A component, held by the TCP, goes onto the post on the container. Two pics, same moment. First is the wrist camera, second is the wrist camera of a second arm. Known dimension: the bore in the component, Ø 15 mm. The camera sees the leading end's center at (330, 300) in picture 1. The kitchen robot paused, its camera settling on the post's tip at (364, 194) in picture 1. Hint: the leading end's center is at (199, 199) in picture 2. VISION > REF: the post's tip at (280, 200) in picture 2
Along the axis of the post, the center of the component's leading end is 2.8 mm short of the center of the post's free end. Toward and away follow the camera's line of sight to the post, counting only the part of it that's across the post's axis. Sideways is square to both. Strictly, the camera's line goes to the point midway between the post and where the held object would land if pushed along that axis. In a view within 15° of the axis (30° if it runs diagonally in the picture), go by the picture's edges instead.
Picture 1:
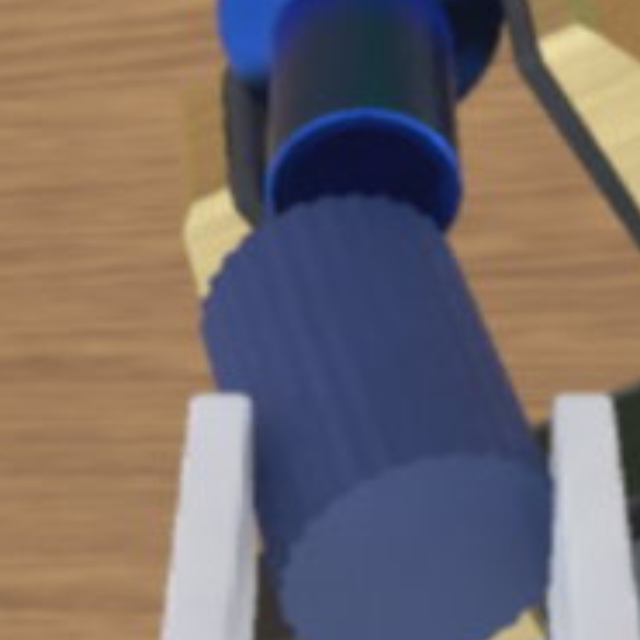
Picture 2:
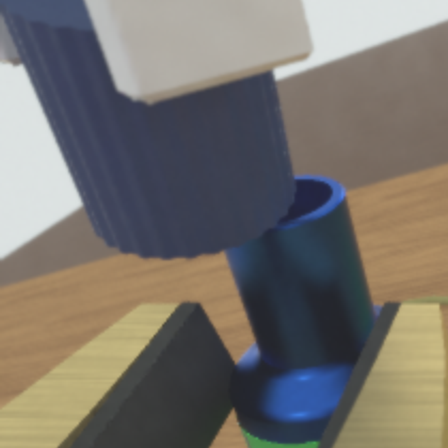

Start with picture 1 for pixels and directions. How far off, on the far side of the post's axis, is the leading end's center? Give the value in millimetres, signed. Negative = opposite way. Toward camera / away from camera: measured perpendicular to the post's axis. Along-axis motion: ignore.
+6.9
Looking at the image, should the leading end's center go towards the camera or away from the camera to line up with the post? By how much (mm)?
6.9 mm towards
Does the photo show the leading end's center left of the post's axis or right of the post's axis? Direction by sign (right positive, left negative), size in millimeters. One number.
-2.5
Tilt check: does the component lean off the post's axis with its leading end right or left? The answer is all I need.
left
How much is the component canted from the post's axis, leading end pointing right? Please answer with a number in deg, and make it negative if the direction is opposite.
-14
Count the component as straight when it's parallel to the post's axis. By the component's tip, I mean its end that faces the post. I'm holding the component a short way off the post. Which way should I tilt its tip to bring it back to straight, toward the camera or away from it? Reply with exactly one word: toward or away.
away
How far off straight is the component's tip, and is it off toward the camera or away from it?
4°, toward the camera
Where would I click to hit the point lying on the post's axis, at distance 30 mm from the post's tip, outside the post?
(371, 494)
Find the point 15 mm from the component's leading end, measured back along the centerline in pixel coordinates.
(385, 451)
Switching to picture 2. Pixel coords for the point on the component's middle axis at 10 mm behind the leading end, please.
(176, 123)
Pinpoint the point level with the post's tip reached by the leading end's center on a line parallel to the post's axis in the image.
(207, 222)
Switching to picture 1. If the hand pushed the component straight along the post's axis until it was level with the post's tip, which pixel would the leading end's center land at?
(330, 275)
